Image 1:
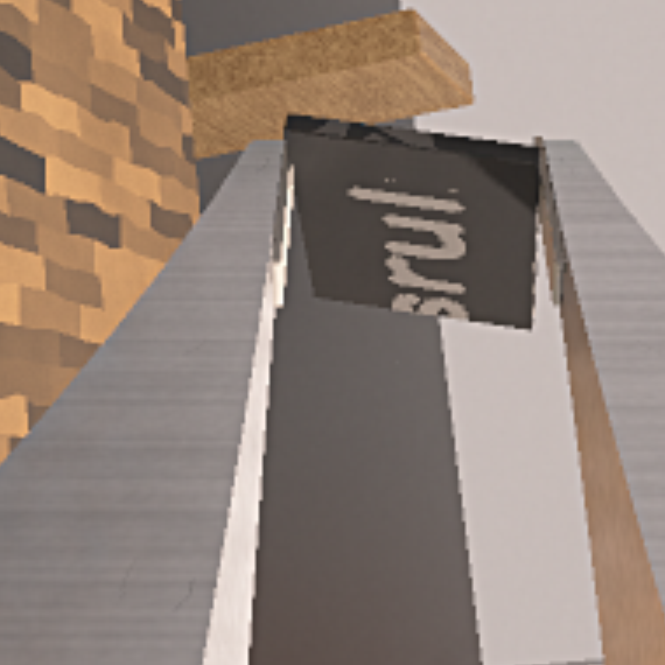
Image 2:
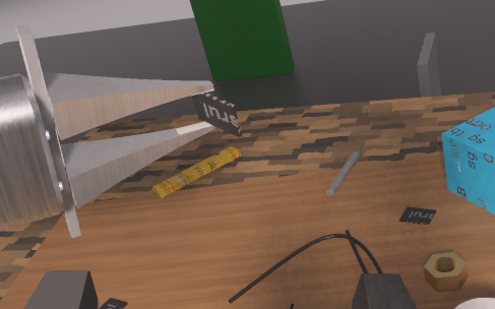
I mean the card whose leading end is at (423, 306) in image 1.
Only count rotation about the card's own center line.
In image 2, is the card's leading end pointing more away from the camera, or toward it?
Toward
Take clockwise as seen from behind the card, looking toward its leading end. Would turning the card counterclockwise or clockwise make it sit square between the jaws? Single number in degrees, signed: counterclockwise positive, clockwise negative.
+12
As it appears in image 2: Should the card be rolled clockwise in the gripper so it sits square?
Yes
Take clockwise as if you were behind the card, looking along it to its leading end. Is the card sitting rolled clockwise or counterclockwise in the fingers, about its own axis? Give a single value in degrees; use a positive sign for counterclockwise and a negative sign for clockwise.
-12
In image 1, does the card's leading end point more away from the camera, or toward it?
Away
